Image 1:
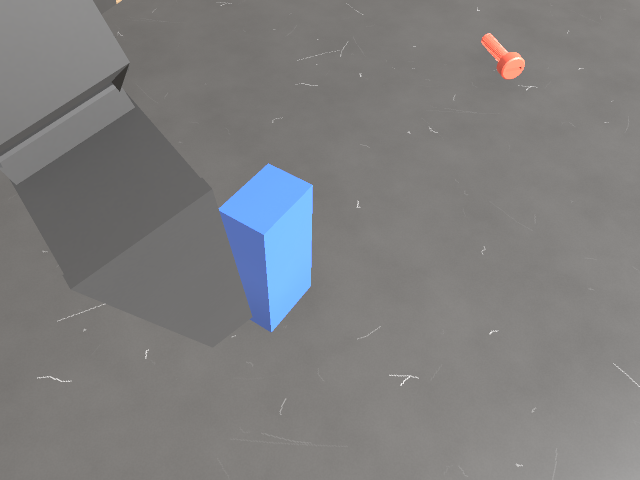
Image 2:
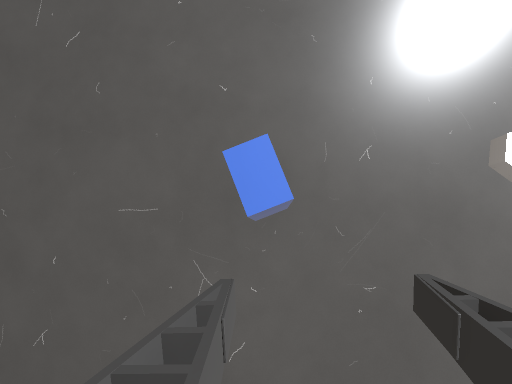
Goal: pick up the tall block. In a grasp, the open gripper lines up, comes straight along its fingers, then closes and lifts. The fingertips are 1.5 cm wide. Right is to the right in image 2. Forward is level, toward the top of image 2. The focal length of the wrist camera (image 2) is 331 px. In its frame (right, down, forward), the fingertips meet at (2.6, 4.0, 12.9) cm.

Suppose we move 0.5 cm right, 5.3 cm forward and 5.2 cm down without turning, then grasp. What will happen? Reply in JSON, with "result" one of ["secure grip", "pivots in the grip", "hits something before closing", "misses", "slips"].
{"result": "hits something before closing"}

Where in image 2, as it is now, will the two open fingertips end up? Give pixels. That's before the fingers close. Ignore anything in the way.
(254, 182) and (378, 177)
